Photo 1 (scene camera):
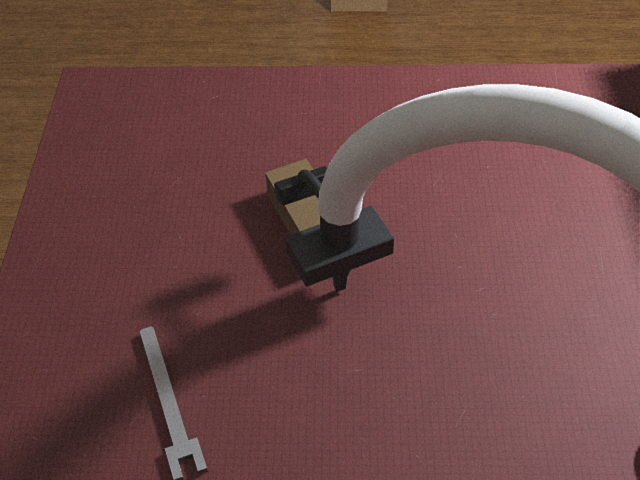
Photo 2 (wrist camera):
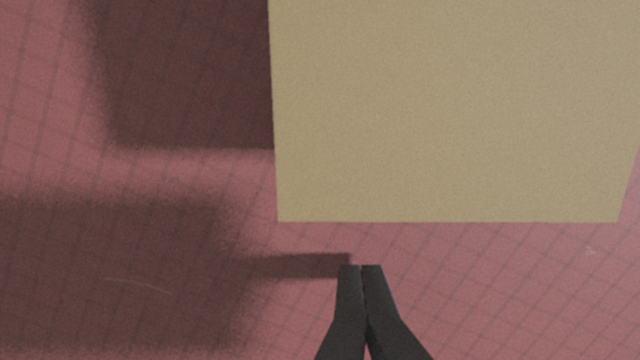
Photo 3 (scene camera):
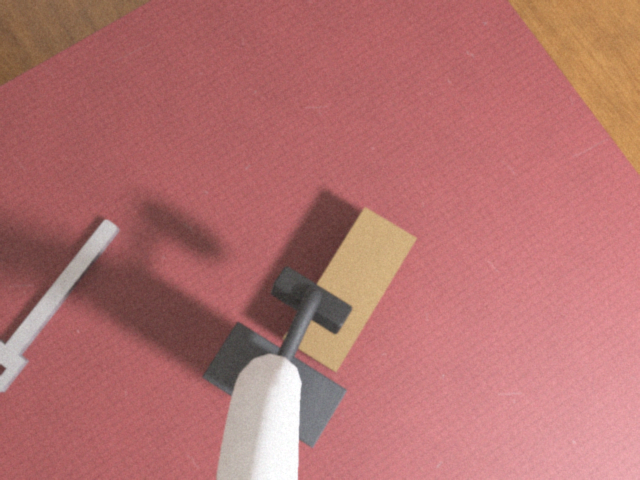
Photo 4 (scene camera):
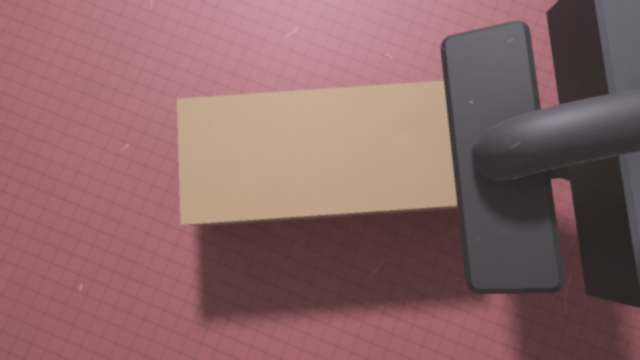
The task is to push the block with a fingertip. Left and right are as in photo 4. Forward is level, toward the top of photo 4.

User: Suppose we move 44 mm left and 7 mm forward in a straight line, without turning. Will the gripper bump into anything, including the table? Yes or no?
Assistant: Yes
